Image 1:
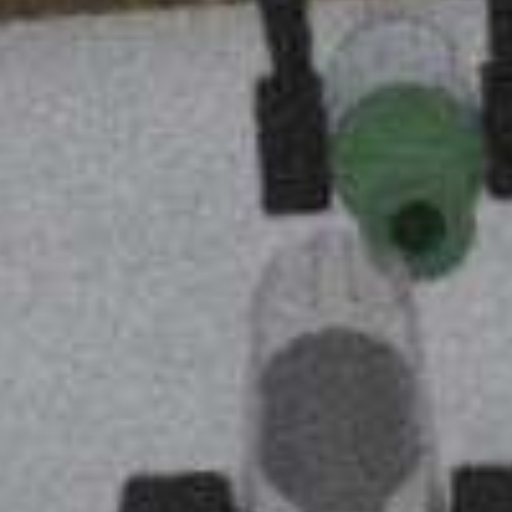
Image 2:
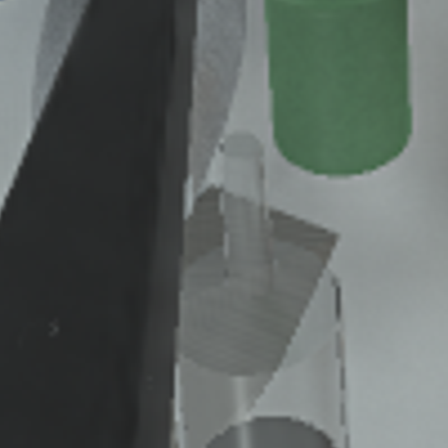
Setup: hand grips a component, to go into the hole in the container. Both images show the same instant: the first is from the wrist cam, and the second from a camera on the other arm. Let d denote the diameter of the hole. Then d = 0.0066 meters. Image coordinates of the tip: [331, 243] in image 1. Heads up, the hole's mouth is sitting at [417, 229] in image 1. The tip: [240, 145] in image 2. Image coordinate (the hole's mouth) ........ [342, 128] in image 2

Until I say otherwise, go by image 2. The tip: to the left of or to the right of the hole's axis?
Left

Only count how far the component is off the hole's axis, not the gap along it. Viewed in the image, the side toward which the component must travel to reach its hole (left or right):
Right

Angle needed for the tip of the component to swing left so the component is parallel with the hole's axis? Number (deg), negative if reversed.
0

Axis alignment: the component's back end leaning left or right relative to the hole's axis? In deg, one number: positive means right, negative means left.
0
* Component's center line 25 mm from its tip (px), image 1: [335, 334]
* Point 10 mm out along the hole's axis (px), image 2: [346, 214]
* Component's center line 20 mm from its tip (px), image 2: [254, 313]
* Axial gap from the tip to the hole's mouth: 2 mm
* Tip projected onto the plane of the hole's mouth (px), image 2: [239, 131]
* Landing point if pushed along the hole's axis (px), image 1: [331, 238]

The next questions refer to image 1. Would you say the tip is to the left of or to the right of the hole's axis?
Left

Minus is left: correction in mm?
10 mm
